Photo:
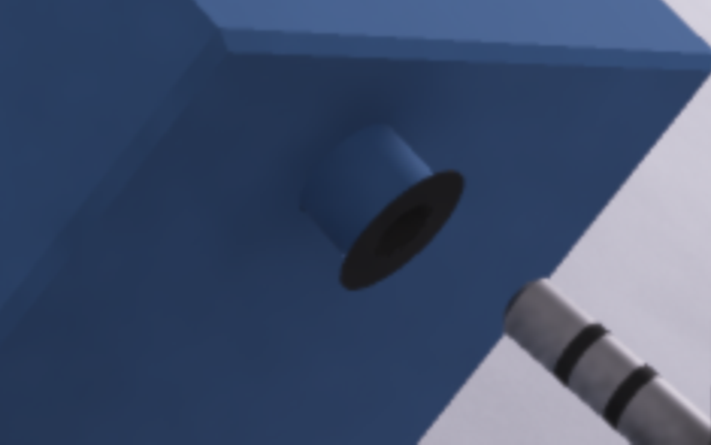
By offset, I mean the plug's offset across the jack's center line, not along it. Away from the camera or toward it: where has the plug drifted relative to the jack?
Toward it
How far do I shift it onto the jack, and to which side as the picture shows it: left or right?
2.0 mm to the left
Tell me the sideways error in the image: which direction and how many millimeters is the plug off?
Right, 2.0 mm
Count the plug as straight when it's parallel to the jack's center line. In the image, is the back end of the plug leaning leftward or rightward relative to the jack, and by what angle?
Rightward, 5.9°
